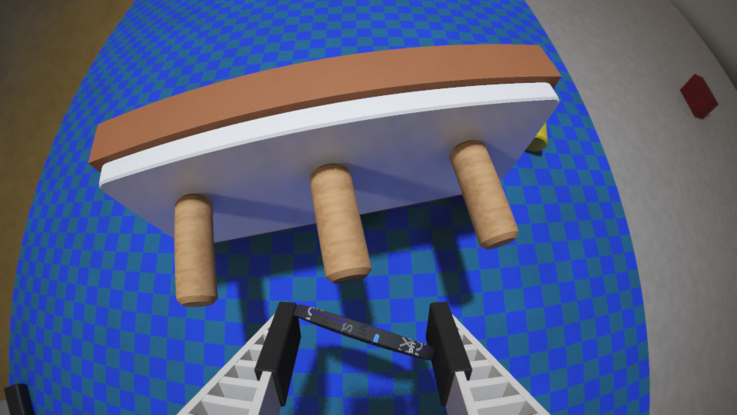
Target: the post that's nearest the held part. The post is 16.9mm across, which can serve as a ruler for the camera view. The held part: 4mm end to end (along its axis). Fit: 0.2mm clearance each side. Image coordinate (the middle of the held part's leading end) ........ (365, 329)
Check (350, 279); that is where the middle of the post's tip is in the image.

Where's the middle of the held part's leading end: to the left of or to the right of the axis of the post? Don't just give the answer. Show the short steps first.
Leading end at (365, 329), post at (350, 279)
Gap along the axis ≈ 18.8 mm
Pushed straight on, it lands at (354, 278)
Its miss has a component of 4.4 px right
Scale that way ≈ 2.77 px/mm
Offset = 4.4 / 2.77 = 1.6 mm
Answer: Right
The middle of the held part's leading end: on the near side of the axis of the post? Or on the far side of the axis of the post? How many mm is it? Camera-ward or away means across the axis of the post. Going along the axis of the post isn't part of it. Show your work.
Leading end at (365, 329), post at (350, 279)
Gap along the axis ≈ 18.8 mm
Pushed straight on, it lands at (354, 278)
Its miss has a component of 0.3 px to the far side
Scale that way ≈ 0.49 px/mm
Offset = 0.3 / 0.49 = 0.6 mm
Answer: 0.6 mm to the far side
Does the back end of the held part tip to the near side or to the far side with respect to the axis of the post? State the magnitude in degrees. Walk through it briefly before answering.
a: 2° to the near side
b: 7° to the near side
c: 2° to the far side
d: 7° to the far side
If it were straight, the held part would be seen about 89° from end-on
It's seen about 87° from end-on
Its back end leans 89 - 87 = 2° to the near side, so its leading end points to the far side
Answer: a
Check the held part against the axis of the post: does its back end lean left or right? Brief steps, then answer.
Leading end at (365, 329)
10 mm back along its center line: (356, 355)
If it were straight, that would be at (371, 356)
The difference has a component of 14.6 px left
At about 2.88 px/mm, that's 14.6 / 2.88 = 5.1 mm
Its back end leans asin(5.1 / 10) = 31° that way, so its leading end points right
Answer: Left
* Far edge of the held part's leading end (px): (364, 332)
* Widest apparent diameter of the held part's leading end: 144 px
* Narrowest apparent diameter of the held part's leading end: 9 px
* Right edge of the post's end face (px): (367, 275)
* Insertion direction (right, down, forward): [-0.21, -0.91, 0.37]
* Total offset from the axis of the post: 1.7 mm
